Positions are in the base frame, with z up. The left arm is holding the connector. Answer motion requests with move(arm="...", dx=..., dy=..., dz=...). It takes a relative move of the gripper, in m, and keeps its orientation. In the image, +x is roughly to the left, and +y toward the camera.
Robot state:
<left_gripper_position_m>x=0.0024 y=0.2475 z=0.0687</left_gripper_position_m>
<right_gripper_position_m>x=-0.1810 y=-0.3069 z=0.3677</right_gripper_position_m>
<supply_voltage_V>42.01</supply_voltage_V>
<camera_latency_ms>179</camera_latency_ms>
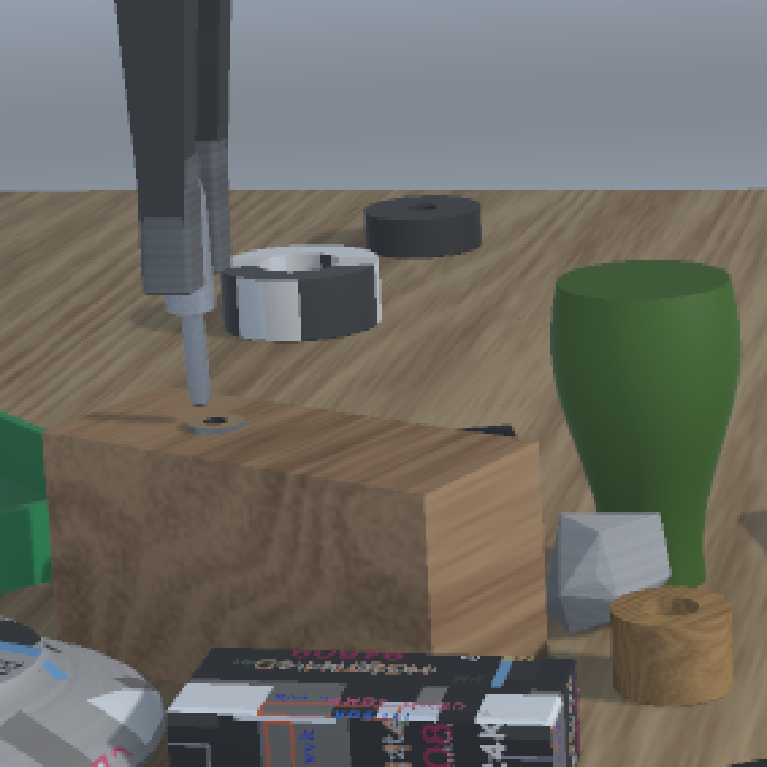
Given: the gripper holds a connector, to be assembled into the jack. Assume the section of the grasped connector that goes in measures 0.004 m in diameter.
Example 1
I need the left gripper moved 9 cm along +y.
move(arm="left", dx=0.0000, dy=0.0900, dz=0.0000)
